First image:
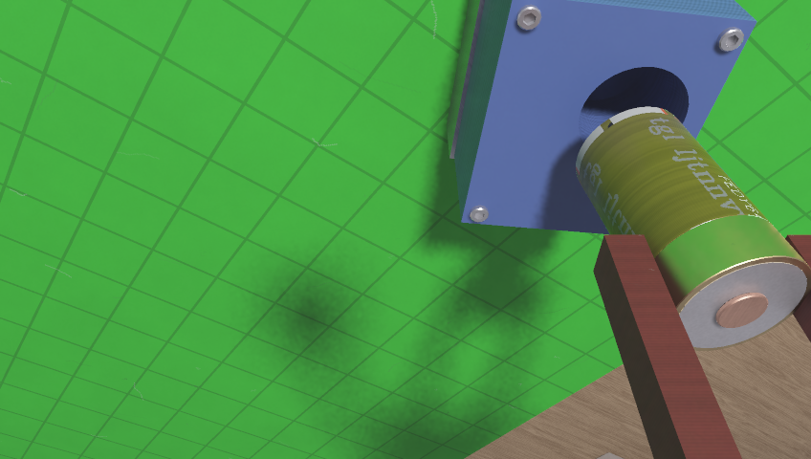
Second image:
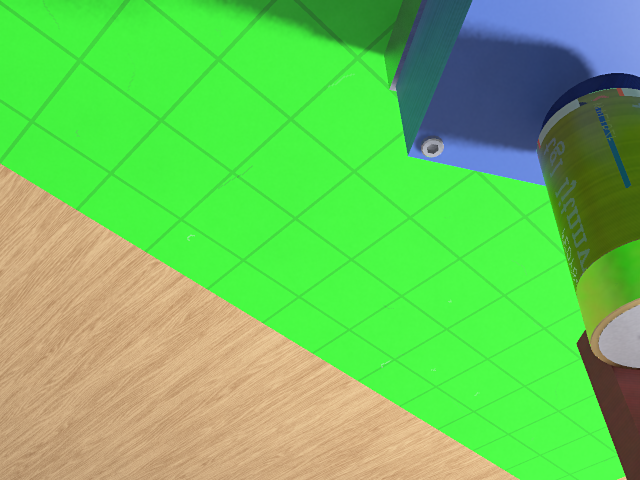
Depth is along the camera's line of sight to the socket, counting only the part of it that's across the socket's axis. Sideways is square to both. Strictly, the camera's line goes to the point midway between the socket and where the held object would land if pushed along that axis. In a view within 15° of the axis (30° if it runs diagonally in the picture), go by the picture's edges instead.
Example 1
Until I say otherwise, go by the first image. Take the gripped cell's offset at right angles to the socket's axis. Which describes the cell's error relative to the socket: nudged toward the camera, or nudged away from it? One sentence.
It's nudged away from the camera.

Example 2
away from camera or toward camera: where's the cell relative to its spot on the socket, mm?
away from camera, 2.7 mm

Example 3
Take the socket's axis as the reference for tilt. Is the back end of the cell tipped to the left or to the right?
right

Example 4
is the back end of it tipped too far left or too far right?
right

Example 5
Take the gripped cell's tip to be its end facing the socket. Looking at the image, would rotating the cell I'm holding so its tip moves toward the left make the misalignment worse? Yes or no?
Yes

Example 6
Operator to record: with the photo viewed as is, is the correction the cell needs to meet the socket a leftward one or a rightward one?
Rightward

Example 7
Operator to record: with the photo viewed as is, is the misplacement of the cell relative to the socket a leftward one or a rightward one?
Leftward

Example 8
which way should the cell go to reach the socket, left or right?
right

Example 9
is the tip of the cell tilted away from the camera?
no

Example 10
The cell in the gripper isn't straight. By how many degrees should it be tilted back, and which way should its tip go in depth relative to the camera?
5°, tip away from the camera

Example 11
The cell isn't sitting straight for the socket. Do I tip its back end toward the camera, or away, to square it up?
Toward
